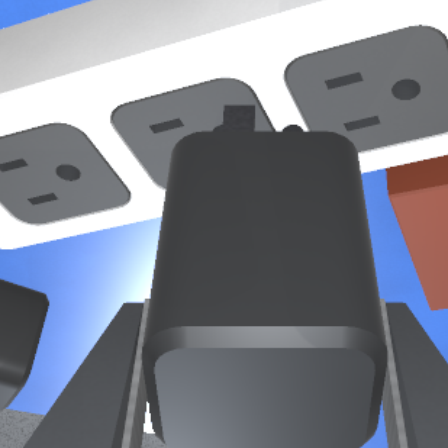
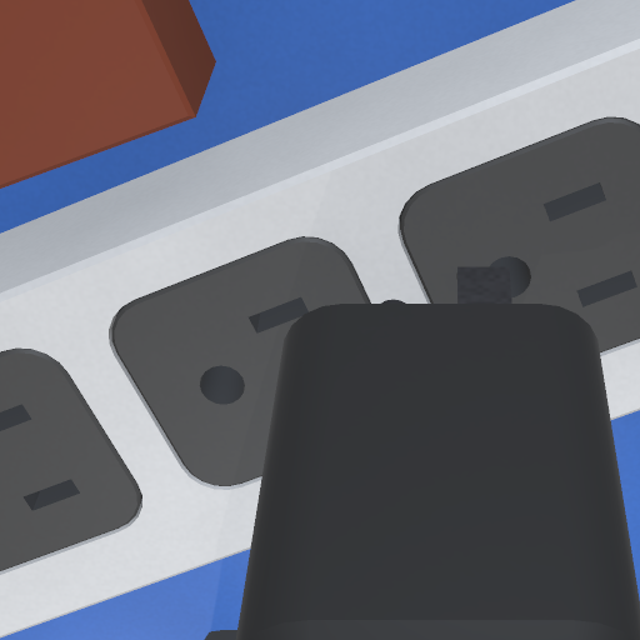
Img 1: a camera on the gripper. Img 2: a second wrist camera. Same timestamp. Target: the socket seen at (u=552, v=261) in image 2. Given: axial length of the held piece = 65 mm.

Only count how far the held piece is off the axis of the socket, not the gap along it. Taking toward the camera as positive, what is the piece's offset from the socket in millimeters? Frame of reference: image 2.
-2.8 mm

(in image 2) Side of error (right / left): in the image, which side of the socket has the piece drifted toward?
Left

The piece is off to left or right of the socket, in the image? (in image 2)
Left

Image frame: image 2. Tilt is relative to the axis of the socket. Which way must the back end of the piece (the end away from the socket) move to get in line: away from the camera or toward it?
Toward it

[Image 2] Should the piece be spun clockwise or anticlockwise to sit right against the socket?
anticlockwise

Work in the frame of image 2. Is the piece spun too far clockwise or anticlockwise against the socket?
clockwise

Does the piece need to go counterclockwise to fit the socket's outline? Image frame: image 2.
Yes

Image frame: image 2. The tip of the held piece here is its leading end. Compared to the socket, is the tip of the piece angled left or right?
Right.

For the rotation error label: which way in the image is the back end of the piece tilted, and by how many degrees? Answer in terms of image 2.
Left, 4°
